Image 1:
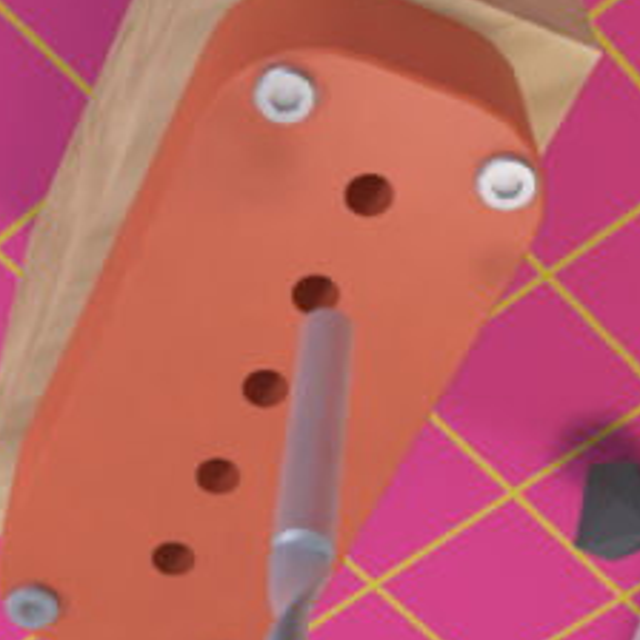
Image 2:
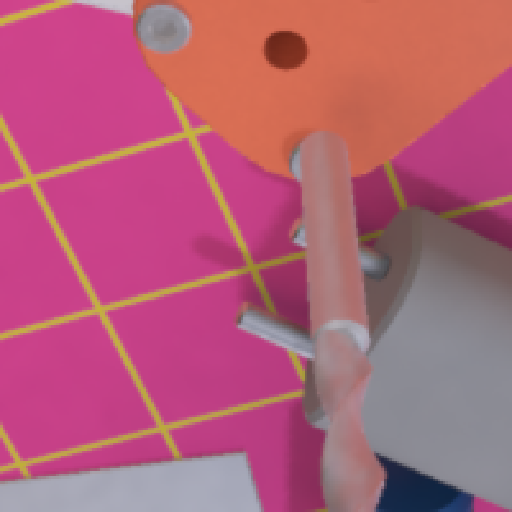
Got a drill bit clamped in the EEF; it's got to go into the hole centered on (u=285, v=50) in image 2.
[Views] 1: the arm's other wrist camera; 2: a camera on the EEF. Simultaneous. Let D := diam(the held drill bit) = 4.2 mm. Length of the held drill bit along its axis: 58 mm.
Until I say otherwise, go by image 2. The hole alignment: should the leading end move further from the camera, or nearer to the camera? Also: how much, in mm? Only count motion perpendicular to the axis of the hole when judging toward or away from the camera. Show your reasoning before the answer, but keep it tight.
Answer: Image 2: leading end at (323, 148), hole at (285, 50)
Image 1: leading end at (327, 326), hole at (369, 195)
Let g be the gap along the axis, d the offset away from image 2's camera, and s the offset to the right in image 2
s ≈ 4.3 mm
In image 2 it looks 8.0 mm out along the axis: 0.49 g + 0.87 d - 0.03 s = 8.0
In image 1 it looks 10.0 mm out along the axis: 0.49 g - 0.85 d + 0.17 s = 10.0
Solving: g = 17.8 mm, d = -0.7 mm
So: further, 0.7 mm

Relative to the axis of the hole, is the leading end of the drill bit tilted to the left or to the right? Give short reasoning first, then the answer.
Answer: Leading end at (323, 148)
30 mm back along its center line: (344, 380)
If it were straight, that would be at (305, 379)
The difference has a component of 39.0 px to the right
At about 14.31 px/mm, that's 39.0 / 14.31 = 2.7 mm
Its rear end leans asin(2.7 / 30) = 5° that way, so its leading end points to the left
So: left

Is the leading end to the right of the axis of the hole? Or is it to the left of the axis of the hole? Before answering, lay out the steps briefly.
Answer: Leading end at (323, 148), hole at (285, 50)
Gap along the axis ≈ 17.8 mm
Pushed straight in, it lands at (330, 49)
Its miss has a component of 44.8 px to the right
Scale that way ≈ 10.38 px/mm
Offset = 44.8 / 10.38 = 4.3 mm
So: right
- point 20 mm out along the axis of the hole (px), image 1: (380, 323)
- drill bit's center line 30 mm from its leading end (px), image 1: (297, 597)
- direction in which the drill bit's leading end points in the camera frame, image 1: [0.11, -0.51, 0.86]
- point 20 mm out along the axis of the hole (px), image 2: (271, 163)
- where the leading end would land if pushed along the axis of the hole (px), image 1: (323, 213)

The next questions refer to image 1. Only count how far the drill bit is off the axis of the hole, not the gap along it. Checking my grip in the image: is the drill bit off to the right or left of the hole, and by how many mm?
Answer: Left, 4.1 mm

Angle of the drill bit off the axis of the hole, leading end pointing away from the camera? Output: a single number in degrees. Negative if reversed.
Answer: -1

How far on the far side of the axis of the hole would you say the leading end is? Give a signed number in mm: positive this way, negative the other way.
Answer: 1.5

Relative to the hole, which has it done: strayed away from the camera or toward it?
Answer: away
